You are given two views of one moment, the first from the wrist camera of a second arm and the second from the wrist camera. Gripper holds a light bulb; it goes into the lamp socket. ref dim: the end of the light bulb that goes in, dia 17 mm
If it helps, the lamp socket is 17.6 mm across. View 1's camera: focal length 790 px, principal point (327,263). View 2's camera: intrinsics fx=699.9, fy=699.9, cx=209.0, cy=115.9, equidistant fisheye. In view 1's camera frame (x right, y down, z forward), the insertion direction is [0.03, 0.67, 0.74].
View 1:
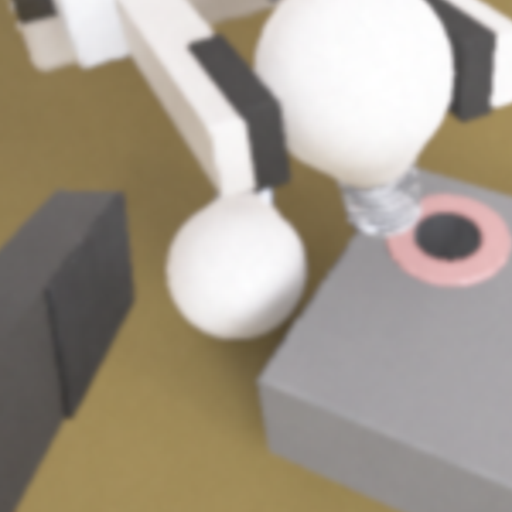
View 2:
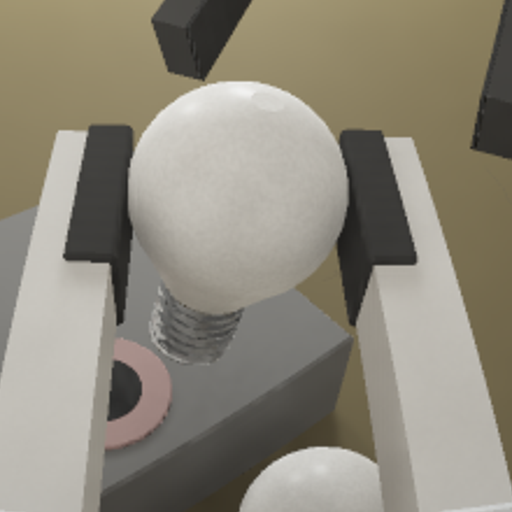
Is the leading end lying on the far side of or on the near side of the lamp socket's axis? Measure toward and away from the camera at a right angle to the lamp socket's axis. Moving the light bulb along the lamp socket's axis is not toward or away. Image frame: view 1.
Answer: near side
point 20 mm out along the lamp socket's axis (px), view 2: (94,331)
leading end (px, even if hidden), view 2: (189,334)
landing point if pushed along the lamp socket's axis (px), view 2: (188,387)
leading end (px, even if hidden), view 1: (385,210)
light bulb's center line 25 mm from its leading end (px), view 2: (218,248)
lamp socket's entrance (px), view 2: (102,389)
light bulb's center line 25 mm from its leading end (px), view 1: (365,128)
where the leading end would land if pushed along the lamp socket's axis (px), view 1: (383,265)
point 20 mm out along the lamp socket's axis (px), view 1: (455,175)
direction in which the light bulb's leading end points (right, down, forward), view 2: [-0.23, 0.81, 0.54]
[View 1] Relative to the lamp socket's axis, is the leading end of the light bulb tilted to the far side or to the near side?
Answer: far side
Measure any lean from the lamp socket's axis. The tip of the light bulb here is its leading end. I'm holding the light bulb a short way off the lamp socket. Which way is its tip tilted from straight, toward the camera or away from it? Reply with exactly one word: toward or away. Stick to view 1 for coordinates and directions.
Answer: away
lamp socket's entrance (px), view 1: (447,236)
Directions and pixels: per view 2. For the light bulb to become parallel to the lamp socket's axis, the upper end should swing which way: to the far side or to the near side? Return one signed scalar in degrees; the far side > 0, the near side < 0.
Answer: 2
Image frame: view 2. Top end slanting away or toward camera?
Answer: toward
